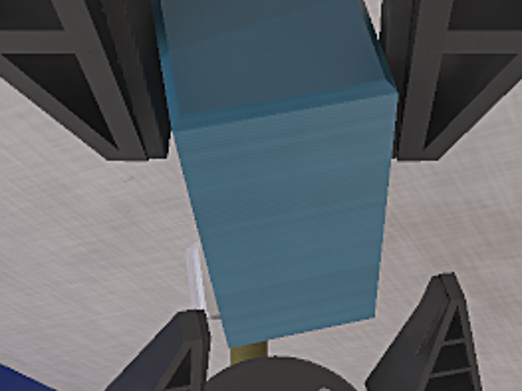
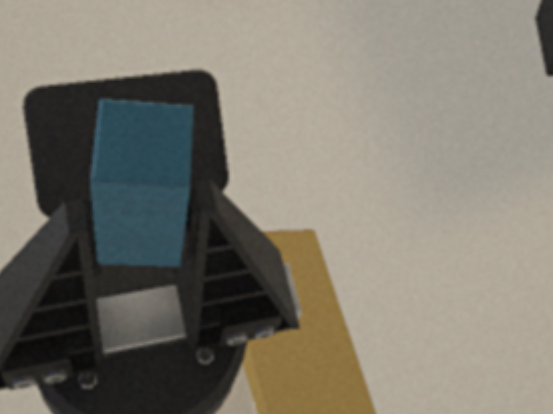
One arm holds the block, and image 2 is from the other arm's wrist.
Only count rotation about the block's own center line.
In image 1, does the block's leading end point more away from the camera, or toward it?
Away
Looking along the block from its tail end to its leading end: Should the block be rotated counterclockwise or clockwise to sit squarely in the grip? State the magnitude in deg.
Clockwise, 13.1 degrees
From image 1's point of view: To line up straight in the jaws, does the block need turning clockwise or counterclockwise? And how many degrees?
Clockwise, 13.1 degrees
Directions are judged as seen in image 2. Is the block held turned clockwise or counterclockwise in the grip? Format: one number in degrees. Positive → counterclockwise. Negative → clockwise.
-13.1
